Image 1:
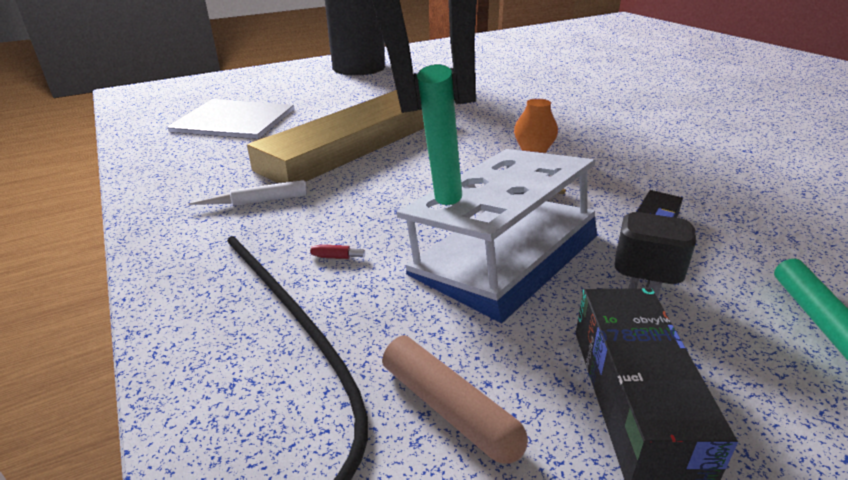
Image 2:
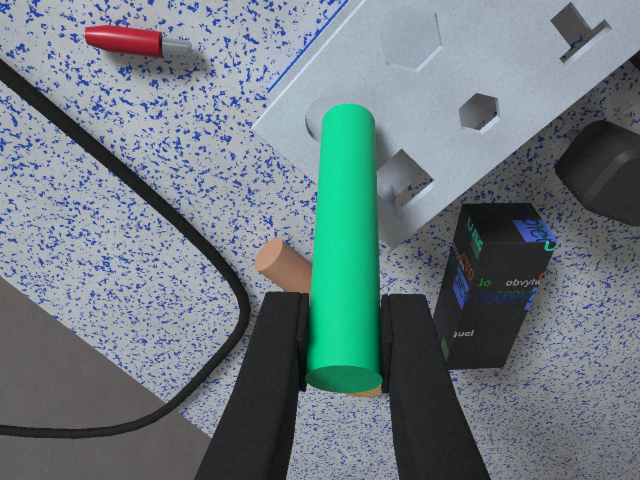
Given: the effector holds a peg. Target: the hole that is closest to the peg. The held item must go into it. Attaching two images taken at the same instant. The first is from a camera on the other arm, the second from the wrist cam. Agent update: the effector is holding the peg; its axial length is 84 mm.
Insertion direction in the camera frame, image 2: [0.04, -0.53, 0.84]
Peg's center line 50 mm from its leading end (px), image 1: [440, 128]
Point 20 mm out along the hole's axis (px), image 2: [329, 143]
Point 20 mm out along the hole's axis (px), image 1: [436, 172]
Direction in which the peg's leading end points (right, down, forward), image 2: [0.04, -0.81, 0.59]
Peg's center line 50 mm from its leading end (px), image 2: [346, 253]

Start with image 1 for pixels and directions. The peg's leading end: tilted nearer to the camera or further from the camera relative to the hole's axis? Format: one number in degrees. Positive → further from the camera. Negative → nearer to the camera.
+21.5

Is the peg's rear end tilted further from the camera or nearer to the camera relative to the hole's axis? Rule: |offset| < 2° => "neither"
Nearer
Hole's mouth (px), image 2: [331, 121]
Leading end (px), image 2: [348, 124]
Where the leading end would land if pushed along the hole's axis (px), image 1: [449, 201]
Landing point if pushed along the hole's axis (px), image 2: [348, 120]
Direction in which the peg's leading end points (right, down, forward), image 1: [0.13, 0.66, 0.74]
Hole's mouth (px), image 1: [440, 203]
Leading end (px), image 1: [448, 195]

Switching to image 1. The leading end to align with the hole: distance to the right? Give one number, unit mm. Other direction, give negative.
-5.5

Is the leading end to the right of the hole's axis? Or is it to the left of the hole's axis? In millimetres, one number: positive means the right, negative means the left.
+5.5
